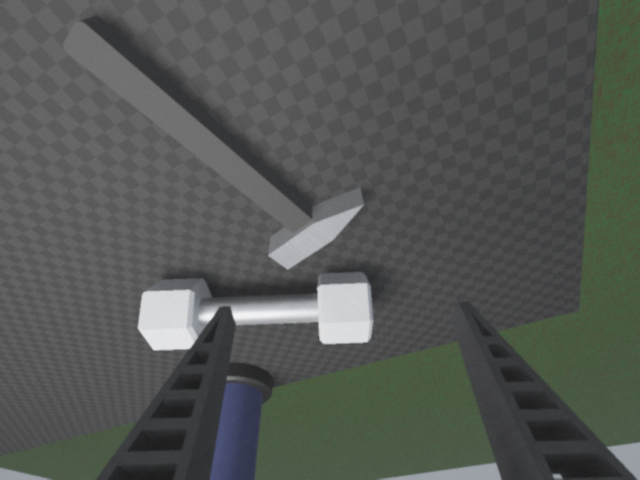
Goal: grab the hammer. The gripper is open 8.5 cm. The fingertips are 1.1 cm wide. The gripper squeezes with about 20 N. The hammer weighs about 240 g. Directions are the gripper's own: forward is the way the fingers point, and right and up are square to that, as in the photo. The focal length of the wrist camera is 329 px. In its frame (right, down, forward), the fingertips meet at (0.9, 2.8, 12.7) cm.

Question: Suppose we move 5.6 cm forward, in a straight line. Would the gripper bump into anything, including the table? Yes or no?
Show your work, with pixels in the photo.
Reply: Path of the gripper's tip: (343, 312) to (335, 221)
Height above the table: 12.2 cm to 6.7 cm
Nothing is in the way.
Answer: No

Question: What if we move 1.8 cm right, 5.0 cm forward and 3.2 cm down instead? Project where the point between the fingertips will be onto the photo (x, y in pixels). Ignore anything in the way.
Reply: (366, 270)

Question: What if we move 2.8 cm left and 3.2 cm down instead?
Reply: (279, 356)

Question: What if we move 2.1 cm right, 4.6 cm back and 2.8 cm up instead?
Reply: (454, 406)

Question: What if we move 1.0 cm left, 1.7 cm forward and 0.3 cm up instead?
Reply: (317, 275)
